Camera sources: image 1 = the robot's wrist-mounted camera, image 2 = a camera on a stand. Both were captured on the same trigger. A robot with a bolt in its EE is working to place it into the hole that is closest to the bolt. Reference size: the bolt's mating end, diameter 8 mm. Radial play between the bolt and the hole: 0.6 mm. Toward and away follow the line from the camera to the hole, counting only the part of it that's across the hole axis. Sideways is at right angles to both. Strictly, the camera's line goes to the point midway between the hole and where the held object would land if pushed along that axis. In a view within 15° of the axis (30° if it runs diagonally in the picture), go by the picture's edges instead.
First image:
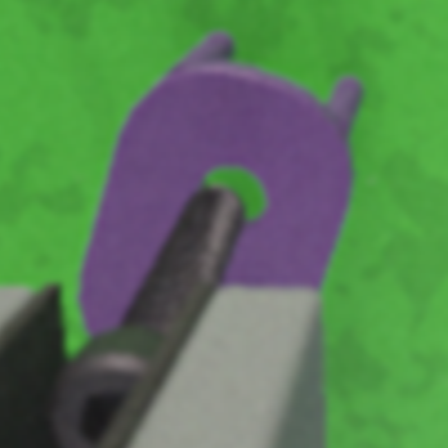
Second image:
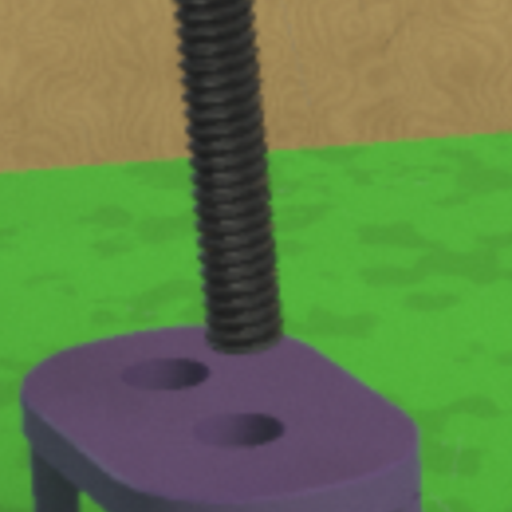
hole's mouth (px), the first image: (231, 200)
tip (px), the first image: (216, 211)
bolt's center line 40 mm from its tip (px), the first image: (151, 351)
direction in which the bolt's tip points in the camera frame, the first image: [-0.04, -0.34, 0.94]
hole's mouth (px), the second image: (238, 430)
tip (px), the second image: (245, 341)
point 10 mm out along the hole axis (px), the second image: (234, 334)
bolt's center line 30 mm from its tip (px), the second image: (217, 40)
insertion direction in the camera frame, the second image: [0.02, 0.87, 0.50]
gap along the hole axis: 9.6 mm
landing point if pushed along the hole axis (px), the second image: (249, 433)
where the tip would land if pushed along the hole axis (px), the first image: (229, 190)
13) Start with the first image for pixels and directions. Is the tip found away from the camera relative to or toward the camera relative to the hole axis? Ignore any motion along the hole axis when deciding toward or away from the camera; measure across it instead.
toward
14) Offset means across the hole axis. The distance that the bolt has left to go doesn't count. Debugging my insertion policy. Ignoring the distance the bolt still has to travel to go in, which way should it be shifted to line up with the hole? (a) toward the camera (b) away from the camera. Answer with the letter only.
b
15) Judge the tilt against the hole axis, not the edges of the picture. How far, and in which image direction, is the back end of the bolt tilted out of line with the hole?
2° to the right
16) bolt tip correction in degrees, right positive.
2
